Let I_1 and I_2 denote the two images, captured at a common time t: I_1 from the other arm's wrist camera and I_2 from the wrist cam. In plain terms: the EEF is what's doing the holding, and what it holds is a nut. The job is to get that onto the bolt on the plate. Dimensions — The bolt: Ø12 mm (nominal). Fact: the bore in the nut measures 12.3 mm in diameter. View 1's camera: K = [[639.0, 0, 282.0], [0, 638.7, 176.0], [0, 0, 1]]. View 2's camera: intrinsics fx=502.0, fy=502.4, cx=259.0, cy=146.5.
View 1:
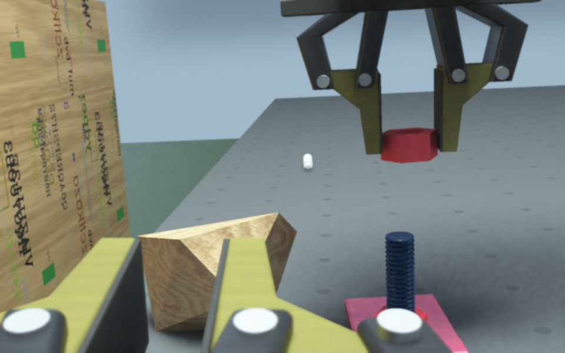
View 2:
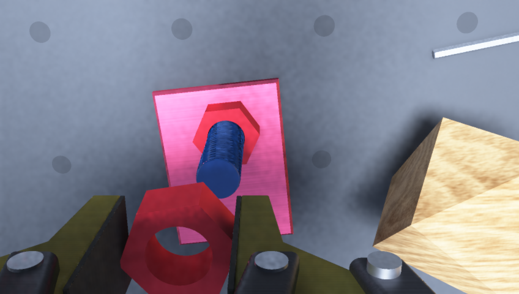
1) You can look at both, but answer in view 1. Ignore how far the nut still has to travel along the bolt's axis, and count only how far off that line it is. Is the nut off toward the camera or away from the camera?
toward the camera
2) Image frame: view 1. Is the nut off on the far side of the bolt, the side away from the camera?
No
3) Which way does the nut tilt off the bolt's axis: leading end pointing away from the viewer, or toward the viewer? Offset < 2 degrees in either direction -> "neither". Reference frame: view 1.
neither
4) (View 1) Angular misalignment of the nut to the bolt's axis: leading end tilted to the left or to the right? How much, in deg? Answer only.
Right, 2 degrees
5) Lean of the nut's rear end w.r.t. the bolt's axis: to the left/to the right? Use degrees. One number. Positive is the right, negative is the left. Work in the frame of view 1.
-2
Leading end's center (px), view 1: [409, 157]
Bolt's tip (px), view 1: [399, 235]
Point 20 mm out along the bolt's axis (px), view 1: [398, 186]
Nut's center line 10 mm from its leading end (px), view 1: [408, 132]
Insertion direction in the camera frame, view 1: [0.05, 0.98, 0.21]
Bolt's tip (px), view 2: [217, 179]
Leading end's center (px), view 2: [185, 229]
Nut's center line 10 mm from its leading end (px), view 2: [178, 256]
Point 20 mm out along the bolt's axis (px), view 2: [210, 214]
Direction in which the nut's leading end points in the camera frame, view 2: [-0.03, -0.34, 0.94]
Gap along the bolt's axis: 32.0 mm
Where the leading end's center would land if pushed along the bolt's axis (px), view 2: [202, 169]
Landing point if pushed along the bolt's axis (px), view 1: [410, 237]
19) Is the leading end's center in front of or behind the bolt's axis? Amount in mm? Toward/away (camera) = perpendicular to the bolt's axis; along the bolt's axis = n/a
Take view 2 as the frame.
In front, 1.8 mm
